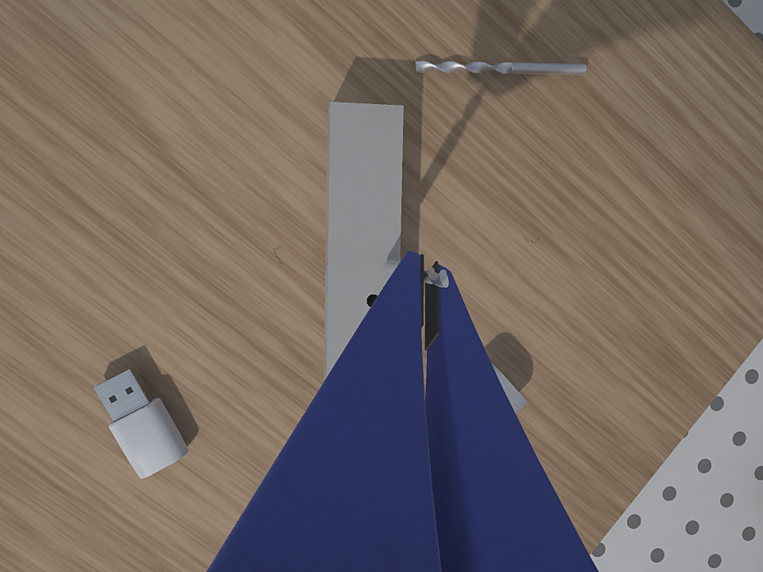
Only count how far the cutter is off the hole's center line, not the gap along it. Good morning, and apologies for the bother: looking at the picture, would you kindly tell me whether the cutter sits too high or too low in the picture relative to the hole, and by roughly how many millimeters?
Too high, by 10.4 mm

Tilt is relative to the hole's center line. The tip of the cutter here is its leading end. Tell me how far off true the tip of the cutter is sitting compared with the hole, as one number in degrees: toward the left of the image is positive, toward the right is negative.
2°

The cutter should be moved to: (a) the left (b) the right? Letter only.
a

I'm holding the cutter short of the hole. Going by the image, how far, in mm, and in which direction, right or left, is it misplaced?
4.8 mm, right

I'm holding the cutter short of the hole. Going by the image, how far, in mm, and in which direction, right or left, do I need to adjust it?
4.8 mm, left
